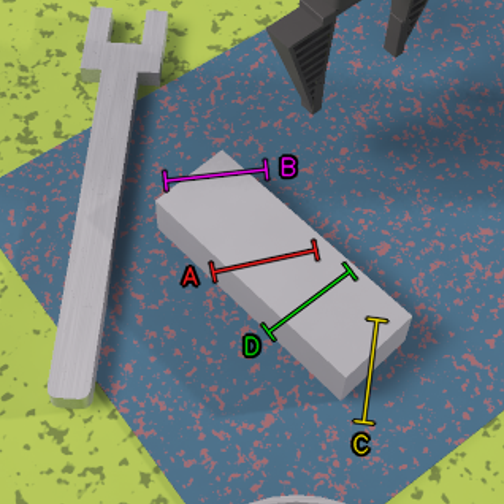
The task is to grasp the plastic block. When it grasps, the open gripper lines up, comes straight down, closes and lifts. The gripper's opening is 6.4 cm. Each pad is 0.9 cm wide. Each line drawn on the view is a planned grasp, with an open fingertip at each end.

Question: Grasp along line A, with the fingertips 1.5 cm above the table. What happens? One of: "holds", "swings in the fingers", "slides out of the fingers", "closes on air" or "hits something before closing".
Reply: hits something before closing
